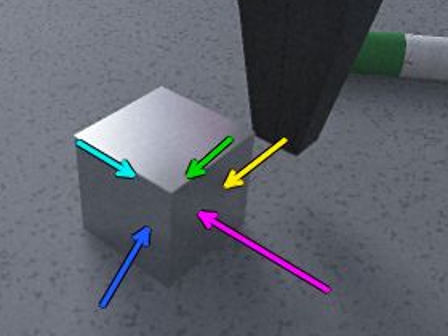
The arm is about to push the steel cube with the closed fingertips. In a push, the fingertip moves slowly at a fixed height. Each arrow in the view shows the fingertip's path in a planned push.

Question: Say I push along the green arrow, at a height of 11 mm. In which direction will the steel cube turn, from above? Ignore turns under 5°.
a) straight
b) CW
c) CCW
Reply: a
